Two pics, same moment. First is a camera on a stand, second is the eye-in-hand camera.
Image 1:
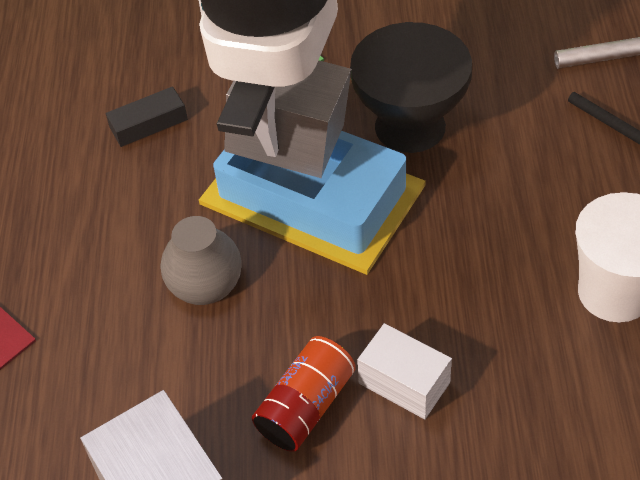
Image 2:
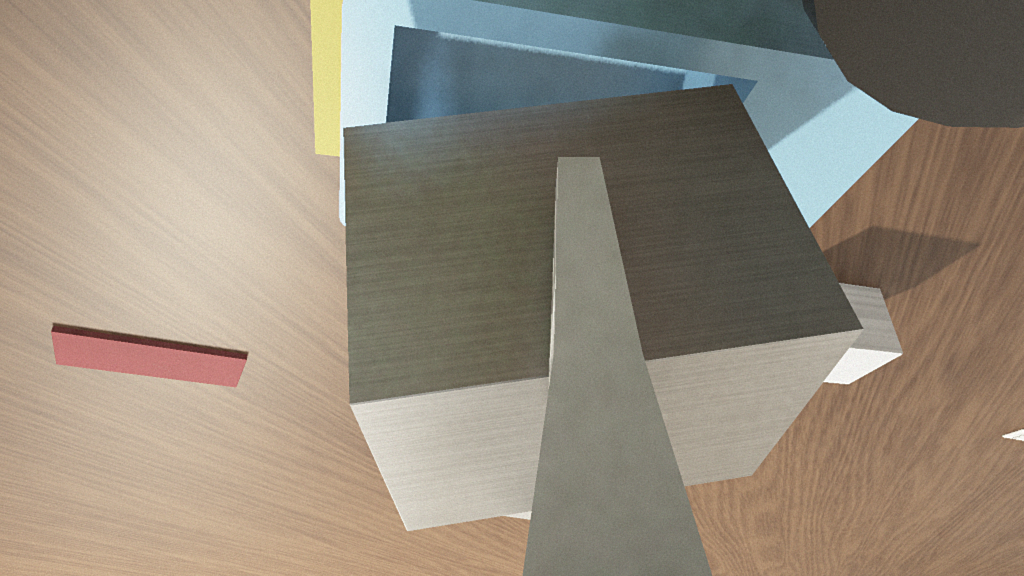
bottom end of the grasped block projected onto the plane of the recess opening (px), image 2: x=534, y=154
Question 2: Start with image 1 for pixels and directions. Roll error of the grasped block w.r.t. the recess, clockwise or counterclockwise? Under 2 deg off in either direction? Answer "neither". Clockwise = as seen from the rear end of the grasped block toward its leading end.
counterclockwise
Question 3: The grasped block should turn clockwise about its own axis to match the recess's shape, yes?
yes
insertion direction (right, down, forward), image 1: [0.06, 0.61, 0.79]
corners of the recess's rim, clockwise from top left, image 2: x=394, y=25, x=758, y=80, x=648, y=241, x=377, y=215
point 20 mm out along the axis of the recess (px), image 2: x=556, y=255
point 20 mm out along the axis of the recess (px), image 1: x=287, y=128
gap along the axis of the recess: 11.5 mm
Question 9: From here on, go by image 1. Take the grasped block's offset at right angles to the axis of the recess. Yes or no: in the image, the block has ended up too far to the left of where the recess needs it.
Yes
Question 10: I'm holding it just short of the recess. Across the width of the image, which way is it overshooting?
To the left.
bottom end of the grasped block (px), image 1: x=285, y=138
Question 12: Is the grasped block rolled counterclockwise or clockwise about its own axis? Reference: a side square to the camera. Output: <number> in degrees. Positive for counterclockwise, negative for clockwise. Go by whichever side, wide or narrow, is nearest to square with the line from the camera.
-15
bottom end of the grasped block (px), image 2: x=538, y=210
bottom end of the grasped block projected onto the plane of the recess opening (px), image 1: x=286, y=152
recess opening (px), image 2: x=547, y=155
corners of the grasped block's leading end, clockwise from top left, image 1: x=250, y=100, x=343, y=125, x=321, y=178, x=224, y=151
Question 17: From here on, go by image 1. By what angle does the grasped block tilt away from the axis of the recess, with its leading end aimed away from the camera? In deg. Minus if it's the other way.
-2
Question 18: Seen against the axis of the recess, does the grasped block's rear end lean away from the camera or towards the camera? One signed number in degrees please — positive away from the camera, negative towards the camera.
+2
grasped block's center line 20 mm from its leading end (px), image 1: x=287, y=110
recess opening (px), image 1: x=290, y=154
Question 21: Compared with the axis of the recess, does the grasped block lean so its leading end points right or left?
left
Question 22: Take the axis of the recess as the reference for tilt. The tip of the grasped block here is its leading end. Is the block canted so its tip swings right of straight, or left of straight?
Left
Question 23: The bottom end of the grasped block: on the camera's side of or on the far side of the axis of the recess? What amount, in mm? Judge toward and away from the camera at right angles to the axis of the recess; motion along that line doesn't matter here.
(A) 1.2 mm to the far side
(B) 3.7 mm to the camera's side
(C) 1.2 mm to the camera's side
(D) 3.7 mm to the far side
A
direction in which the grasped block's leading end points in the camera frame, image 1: [-0.08, 0.65, 0.76]
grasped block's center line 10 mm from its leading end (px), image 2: x=550, y=259
